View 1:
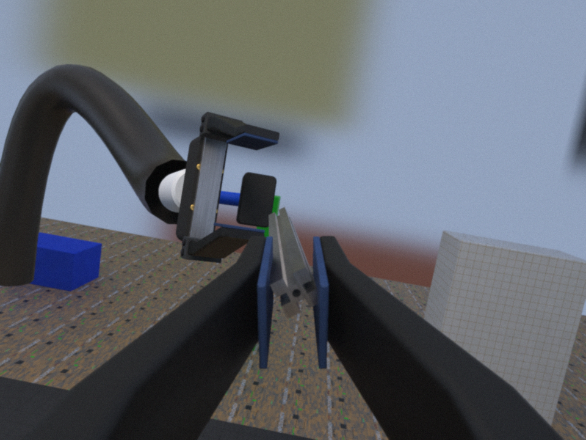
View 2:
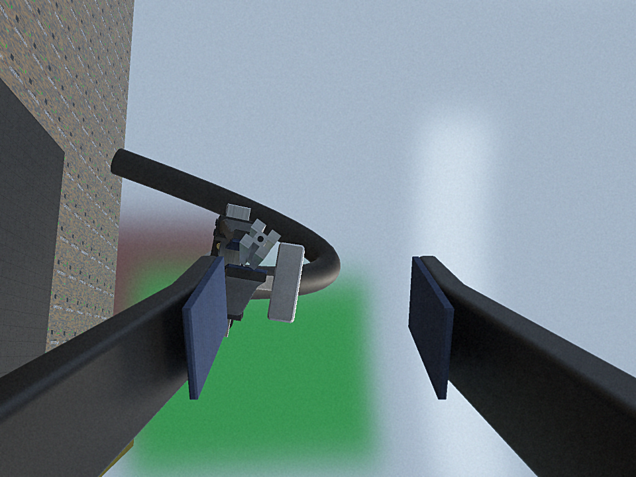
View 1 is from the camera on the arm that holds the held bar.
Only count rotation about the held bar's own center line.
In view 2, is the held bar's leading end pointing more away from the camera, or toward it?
Toward

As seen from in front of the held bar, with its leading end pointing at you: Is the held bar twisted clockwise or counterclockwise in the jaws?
Clockwise

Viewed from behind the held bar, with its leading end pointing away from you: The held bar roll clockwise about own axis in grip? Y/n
No
